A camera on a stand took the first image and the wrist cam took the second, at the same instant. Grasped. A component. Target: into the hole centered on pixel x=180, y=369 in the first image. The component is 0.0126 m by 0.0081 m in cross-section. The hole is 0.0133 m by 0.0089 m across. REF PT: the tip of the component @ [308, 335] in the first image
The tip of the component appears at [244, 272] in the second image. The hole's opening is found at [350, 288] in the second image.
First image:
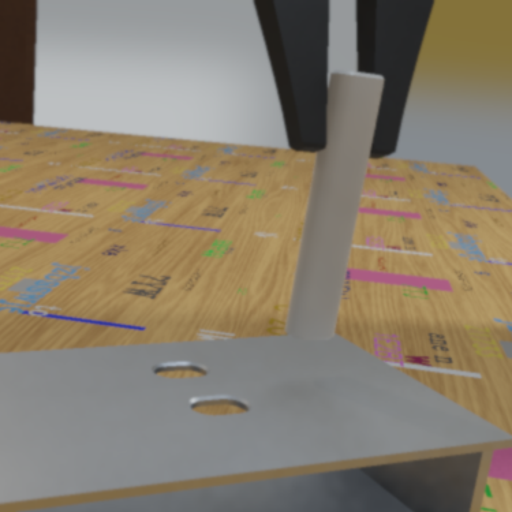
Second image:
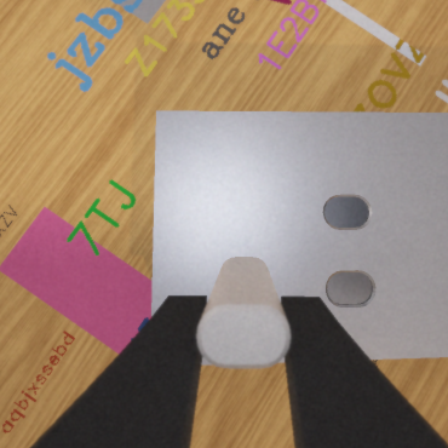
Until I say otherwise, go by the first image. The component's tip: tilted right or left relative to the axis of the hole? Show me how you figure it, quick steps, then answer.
Tip at [308, 335]
50 mm back along its center line: [347, 127]
If it were straight, that would be at [337, 127]
The difference has a component of 10.9 px right
At about 4.48 px/mm, that's 10.9 / 4.48 = 2.4 mm
Its tail end leans asin(2.4 / 50) = 3° that way, so its tip points left
Answer: Left

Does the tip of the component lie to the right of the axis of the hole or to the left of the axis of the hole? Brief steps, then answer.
Tip at [308, 335], hole at [180, 369]
Gap along the axis ≈ 9.1 mm
Pushed straight in, it lands at [303, 370]
Its miss has a component of 122.3 px right
Scale that way ≈ 4.11 px/mm
Offset = 122.3 / 4.11 = 29.8 mm
Answer: Right

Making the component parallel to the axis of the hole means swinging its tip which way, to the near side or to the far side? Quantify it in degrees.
Far side, 2°

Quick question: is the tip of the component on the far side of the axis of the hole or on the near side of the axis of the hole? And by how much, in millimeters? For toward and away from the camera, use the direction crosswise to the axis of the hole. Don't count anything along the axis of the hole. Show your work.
The first image: tip at [308, 335], hole at [180, 369]
The second image: tip at [244, 272], hole at [350, 288]
Let g be the gap along the axis, d the offset away from the first image's camera, and s the offset to the right in the first image
s ≈ 29.7 mm
In the first image it looks 11.2 mm out along the axis: 0.93 g + 0.35 d - 0.03 s = 11.2
In the second image it looks 10.2 mm across the axis (down is positive): 1.0 d + 0.01 s = 10.2
Solving: g = 9.3 mm, d = 9.9 mm
Answer: Far side, 9.9 mm
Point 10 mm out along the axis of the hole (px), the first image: [184, 330]
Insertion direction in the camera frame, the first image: [-0.07, 0.95, 0.31]
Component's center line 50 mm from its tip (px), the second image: [243, 316]
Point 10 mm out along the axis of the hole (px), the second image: [361, 295]
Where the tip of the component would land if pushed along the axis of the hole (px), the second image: [242, 268]

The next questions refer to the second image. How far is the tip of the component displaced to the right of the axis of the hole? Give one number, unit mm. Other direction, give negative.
-30.8

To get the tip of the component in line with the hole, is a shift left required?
No
